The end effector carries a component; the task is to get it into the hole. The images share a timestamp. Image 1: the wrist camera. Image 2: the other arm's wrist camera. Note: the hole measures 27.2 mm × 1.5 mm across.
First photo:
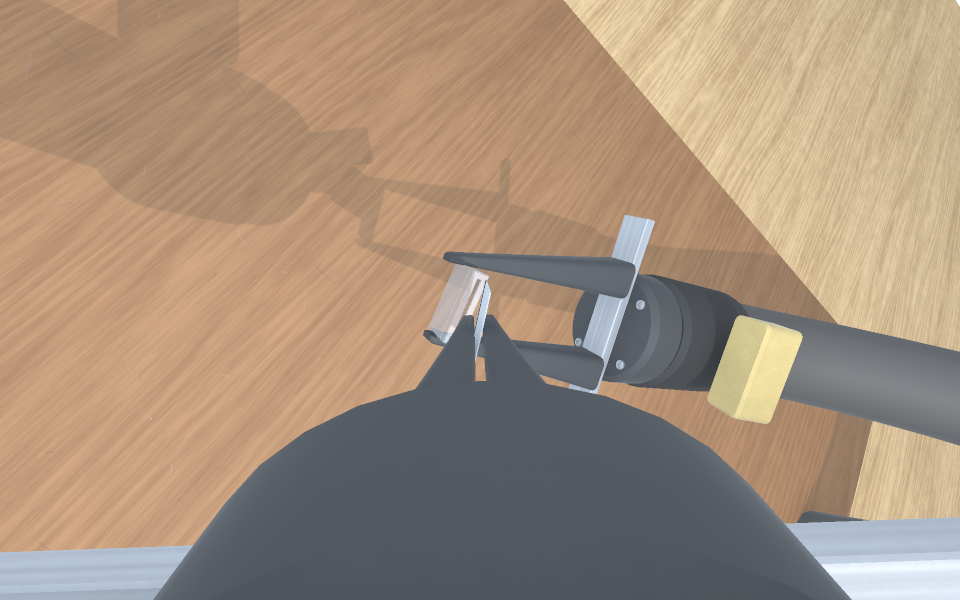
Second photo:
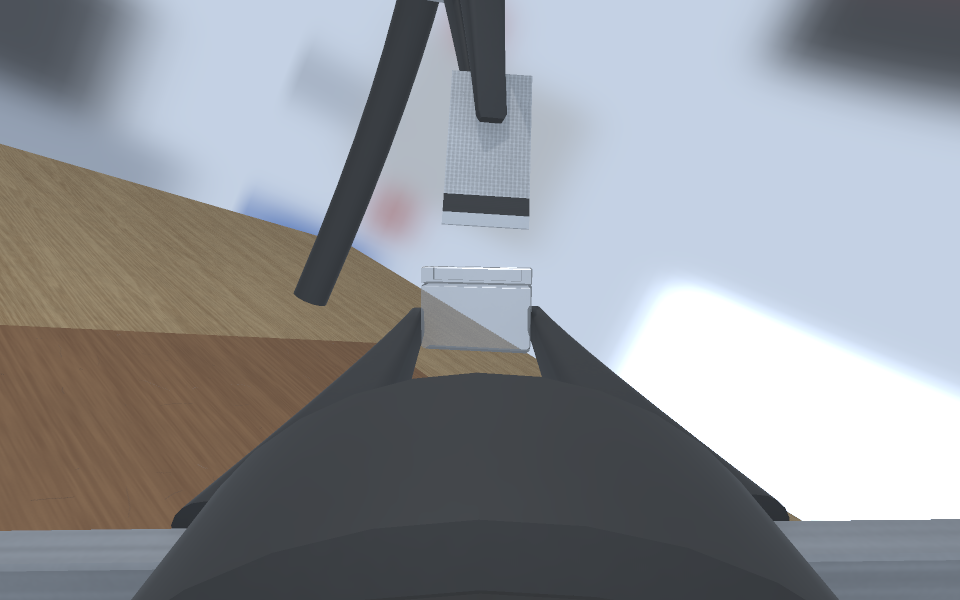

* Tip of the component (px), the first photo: (478, 311)
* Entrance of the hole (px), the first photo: (466, 309)
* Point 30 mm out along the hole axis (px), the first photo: (492, 329)
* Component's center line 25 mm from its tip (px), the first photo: (479, 321)
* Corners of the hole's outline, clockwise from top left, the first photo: (477, 279), (480, 280), (455, 339), (451, 338)
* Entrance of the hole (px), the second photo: (477, 267)
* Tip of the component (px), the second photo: (485, 226)
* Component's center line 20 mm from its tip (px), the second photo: (488, 166)
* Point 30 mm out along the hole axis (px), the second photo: (478, 166)
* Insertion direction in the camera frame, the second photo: [-0.01, 0.99, 0.12]
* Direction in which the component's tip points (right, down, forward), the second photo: [-0.05, 0.97, -0.24]
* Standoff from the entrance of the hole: 12.2 mm
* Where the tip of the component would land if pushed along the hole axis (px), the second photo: (484, 267)
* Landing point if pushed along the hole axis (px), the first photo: (468, 304)
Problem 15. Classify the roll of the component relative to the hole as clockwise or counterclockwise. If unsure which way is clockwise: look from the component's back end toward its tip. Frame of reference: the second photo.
Counterclockwise
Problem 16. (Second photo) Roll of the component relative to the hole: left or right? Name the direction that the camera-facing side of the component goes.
Right
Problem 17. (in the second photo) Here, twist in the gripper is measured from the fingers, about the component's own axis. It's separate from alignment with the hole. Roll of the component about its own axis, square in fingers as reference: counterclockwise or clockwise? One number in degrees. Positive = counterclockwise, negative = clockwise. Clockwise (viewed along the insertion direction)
-15
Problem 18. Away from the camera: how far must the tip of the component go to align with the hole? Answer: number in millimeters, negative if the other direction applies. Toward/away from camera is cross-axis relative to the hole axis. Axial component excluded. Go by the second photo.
0.5
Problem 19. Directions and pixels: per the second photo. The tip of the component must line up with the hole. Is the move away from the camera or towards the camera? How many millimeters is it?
0.5 mm away
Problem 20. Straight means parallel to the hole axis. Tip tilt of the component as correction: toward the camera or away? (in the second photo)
As correction, the tip should be tilted 21° away from the camera.
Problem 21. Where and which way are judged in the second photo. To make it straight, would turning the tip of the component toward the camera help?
No
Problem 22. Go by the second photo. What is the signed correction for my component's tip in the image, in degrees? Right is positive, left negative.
2°
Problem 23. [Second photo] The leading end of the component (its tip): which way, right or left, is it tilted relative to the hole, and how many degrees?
Left, 2°
